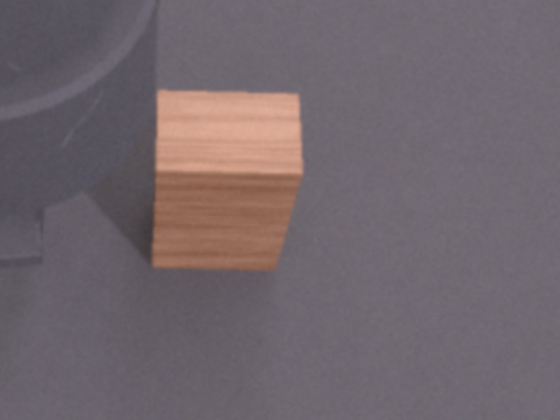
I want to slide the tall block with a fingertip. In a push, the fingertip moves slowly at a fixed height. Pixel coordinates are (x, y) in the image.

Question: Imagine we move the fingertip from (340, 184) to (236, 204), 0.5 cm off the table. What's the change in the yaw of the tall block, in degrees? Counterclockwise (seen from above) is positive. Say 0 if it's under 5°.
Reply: 8
